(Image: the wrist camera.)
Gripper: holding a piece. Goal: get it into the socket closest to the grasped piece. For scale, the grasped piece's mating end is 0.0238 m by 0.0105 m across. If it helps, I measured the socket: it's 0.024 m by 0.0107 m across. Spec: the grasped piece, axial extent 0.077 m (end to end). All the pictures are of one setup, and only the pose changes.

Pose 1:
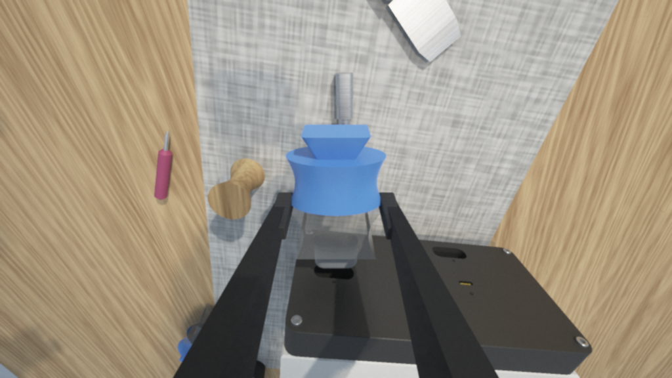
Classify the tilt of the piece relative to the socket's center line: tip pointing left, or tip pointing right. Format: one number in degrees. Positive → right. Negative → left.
+6.6

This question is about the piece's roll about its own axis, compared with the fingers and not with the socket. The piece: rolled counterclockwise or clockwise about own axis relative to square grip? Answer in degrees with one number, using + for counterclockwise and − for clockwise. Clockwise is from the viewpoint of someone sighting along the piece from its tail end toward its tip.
0.0

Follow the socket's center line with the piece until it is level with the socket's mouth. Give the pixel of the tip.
(333, 274)

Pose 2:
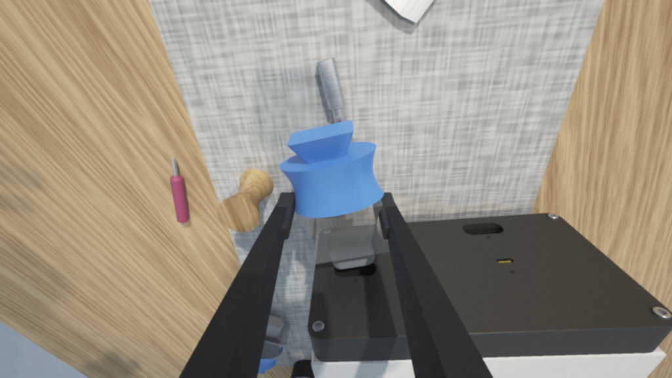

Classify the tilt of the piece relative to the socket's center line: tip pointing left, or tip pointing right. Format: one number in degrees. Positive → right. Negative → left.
+6.5

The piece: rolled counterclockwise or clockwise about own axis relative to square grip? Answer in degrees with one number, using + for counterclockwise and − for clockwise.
-0.1

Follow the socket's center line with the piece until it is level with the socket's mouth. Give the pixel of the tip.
(354, 265)

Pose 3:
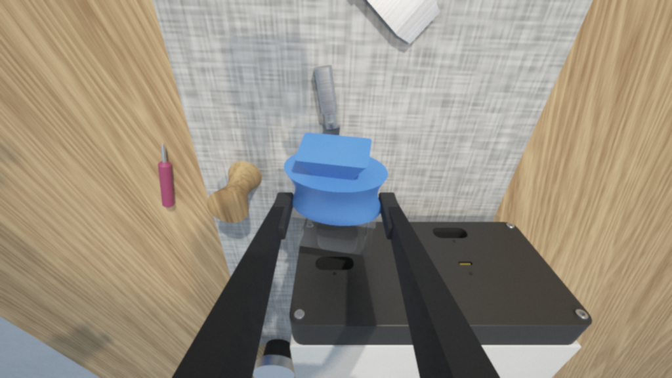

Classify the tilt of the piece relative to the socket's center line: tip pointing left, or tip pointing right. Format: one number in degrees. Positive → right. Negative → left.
+1.1

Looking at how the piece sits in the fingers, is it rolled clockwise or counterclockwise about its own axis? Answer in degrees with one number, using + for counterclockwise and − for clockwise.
-9.9

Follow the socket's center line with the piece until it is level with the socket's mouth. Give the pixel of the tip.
(337, 257)

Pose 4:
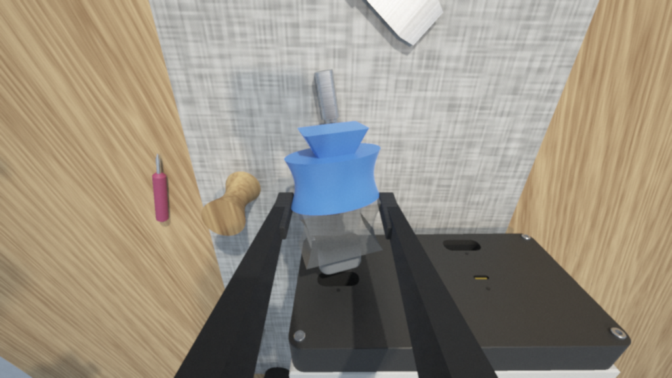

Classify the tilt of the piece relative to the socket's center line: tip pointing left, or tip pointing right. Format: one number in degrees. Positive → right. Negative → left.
+2.1

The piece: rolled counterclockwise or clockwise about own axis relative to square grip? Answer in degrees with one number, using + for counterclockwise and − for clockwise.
+17.3

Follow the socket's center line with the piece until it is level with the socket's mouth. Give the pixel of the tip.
(340, 276)

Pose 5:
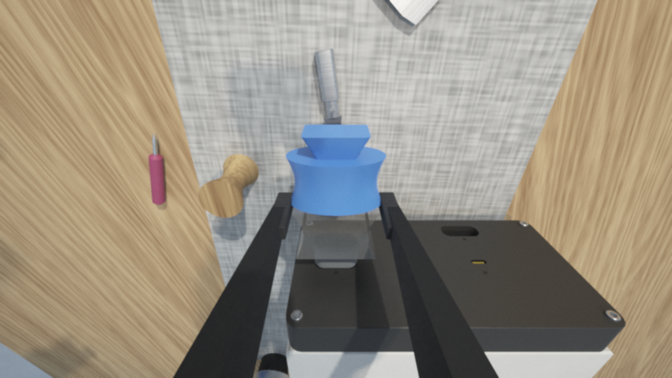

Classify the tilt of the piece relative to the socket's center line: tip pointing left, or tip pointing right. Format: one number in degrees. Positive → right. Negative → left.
+0.1

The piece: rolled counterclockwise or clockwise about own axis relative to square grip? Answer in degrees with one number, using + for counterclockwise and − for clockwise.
0.0

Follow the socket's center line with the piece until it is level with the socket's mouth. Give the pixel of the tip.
(335, 261)

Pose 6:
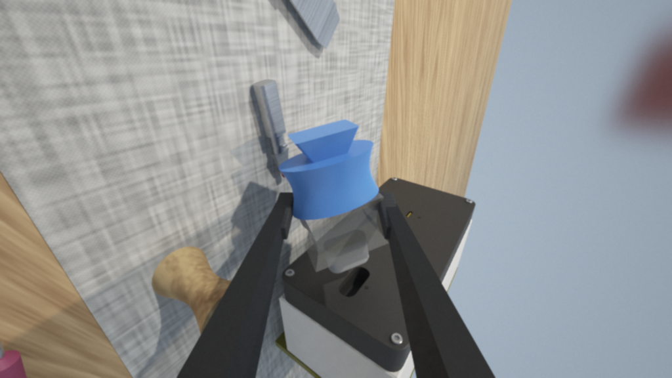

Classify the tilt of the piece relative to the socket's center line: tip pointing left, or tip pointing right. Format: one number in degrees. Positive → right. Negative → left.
+10.1

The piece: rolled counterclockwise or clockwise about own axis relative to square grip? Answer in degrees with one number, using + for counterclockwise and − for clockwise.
+20.1

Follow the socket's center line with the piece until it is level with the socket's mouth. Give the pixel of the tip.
(348, 277)

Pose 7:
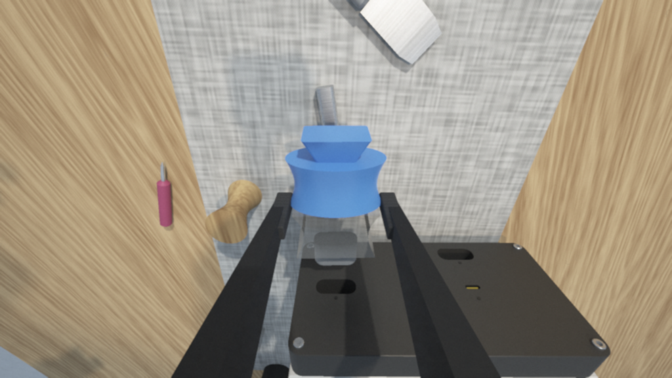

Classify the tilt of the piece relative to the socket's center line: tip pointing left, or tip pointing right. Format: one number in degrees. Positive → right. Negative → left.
-0.2

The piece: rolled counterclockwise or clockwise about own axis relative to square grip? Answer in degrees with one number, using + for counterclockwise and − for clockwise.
+1.2

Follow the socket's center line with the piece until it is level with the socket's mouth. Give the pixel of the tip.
(335, 279)

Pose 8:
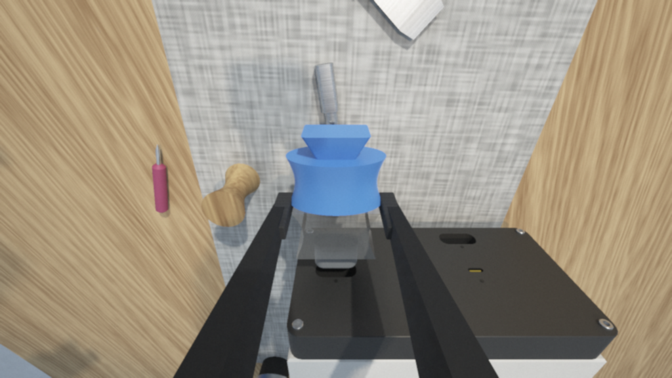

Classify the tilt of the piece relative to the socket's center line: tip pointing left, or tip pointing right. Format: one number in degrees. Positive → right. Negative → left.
0.0

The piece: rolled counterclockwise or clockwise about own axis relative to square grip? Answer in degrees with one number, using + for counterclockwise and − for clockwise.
0.0

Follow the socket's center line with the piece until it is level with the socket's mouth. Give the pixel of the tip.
(335, 270)
